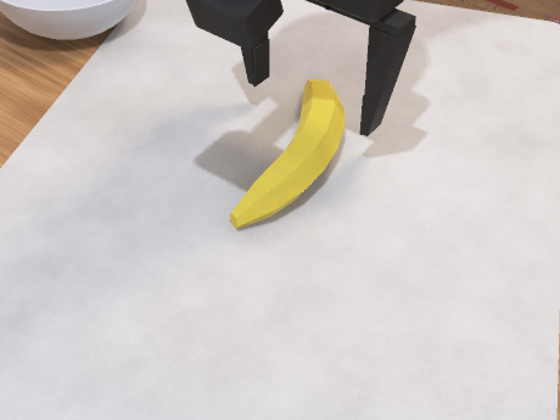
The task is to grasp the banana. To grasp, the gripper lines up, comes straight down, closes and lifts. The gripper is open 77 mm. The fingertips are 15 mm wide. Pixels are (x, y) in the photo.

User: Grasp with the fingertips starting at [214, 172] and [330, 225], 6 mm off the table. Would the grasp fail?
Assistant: No.
